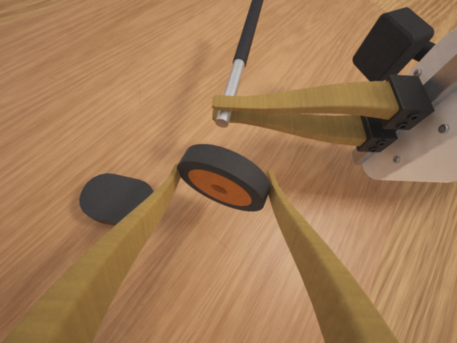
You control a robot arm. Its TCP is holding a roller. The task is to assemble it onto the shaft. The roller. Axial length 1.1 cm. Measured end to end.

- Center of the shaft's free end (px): [221, 123]
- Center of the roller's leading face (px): [227, 172]
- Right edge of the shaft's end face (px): [228, 125]
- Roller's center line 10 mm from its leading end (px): [220, 187]
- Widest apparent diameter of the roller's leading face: 92 px
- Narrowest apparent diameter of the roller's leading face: 38 px
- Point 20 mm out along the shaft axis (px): [213, 151]
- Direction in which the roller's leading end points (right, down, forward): [0.39, -0.82, 0.41]
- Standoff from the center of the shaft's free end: 27.2 mm
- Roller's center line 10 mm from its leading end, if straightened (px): [223, 188]
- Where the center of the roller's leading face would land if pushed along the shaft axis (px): [236, 133]
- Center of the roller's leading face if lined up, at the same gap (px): [210, 162]
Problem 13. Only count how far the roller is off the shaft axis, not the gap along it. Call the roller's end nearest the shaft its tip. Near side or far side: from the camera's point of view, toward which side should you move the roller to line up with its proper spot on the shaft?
Near side
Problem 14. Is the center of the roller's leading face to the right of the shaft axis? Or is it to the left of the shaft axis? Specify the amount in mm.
Right, 10.4 mm
